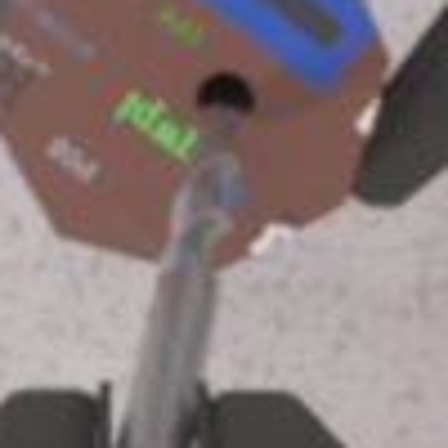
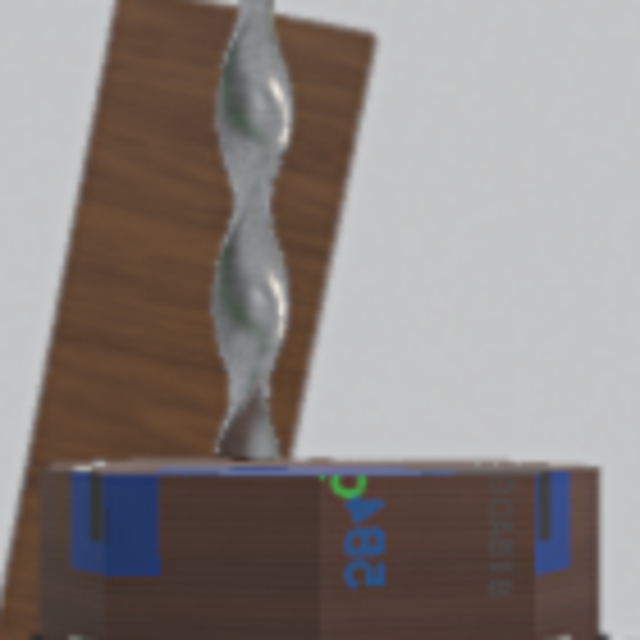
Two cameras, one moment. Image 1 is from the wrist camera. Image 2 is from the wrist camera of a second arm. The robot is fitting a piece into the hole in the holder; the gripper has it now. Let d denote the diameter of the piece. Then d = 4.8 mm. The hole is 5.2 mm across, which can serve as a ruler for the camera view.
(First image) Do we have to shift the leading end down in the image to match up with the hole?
No
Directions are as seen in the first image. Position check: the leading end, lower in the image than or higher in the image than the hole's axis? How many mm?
Lower, 1 mm
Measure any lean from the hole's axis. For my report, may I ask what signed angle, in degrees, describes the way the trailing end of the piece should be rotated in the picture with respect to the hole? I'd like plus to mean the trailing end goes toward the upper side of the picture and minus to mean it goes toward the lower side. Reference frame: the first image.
+5°
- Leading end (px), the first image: (223, 118)
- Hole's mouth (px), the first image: (224, 100)
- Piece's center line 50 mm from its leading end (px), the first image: (173, 356)
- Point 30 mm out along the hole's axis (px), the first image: (234, 195)
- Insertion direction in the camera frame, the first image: [0.03, -0.30, 0.95]
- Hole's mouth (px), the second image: (261, 466)
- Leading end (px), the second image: (247, 460)
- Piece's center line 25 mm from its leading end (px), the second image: (255, 65)
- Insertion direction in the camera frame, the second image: [0.00, 1.00, 0.08]
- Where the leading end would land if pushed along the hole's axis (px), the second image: (247, 465)
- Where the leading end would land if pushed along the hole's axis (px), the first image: (223, 117)
